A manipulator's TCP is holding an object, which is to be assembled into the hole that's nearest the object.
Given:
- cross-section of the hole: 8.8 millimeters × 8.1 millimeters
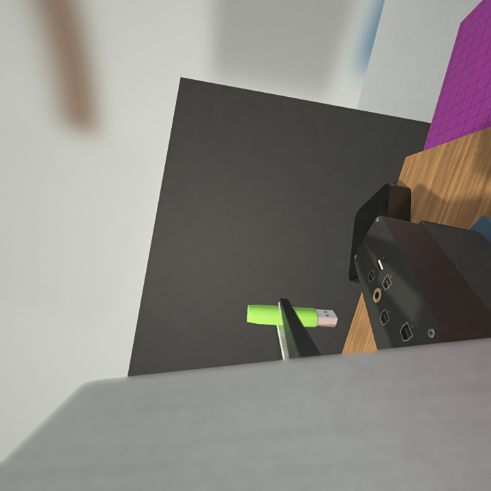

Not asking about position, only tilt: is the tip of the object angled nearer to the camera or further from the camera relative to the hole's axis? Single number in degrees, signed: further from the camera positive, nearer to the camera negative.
3

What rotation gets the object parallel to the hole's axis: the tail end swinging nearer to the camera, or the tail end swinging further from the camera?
Further

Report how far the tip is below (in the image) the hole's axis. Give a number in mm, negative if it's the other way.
2

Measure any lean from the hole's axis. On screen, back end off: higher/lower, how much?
Lower, 9°

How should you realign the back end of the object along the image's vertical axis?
Tilt it up

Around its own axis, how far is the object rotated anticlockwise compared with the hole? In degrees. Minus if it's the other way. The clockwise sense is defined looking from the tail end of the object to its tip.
19

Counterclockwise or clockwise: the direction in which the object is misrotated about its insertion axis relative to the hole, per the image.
counterclockwise

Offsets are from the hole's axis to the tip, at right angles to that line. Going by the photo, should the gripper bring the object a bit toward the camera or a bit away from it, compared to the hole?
A bit away from the camera, 2 mm.

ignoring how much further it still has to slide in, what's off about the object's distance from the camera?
it's too close
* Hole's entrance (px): (405, 332)
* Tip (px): (334, 319)
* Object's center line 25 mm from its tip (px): (294, 316)
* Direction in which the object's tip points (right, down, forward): [1.00, 0.08, 0.03]
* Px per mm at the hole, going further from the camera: 1.1
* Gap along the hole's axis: 44 mm
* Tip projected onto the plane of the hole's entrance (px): (407, 337)
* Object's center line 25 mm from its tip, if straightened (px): (294, 309)
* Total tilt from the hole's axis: 10°
